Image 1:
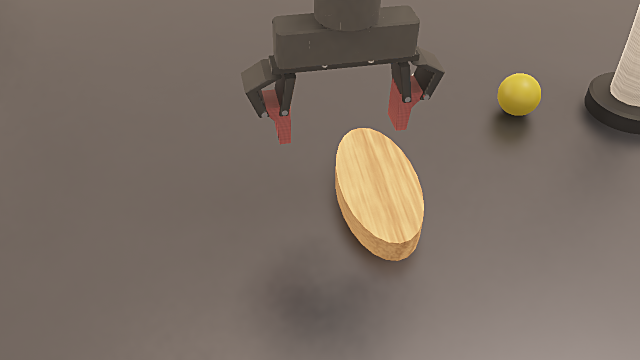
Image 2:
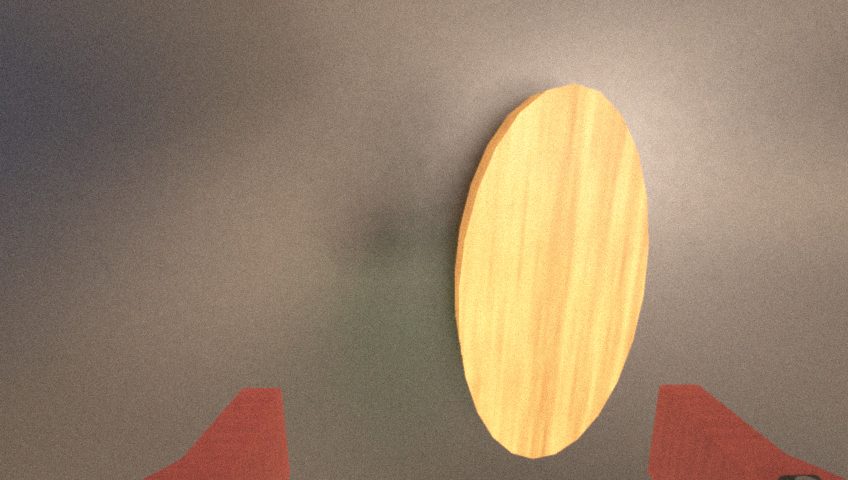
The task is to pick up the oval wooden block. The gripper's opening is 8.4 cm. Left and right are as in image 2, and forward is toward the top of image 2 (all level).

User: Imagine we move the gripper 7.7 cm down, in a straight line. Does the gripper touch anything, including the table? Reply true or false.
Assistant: true
